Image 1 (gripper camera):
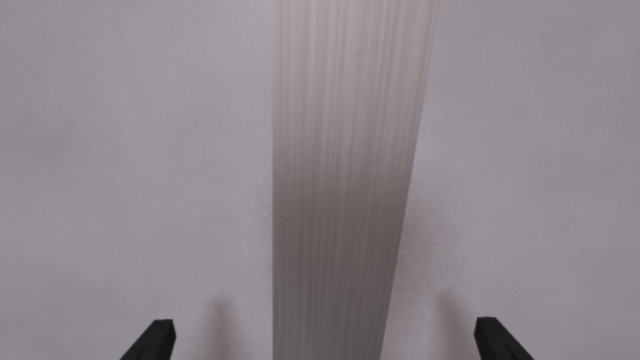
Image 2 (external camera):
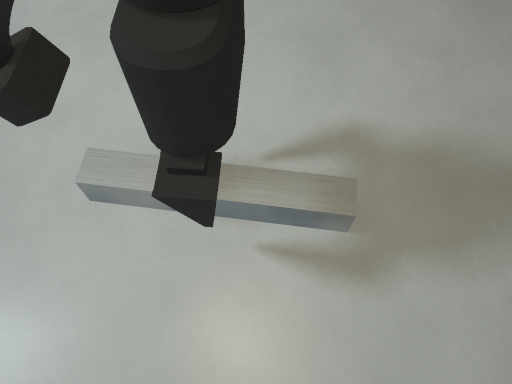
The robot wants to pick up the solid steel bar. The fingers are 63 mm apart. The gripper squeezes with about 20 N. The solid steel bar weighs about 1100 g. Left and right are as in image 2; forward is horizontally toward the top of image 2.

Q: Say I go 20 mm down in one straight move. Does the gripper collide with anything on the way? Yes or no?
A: No
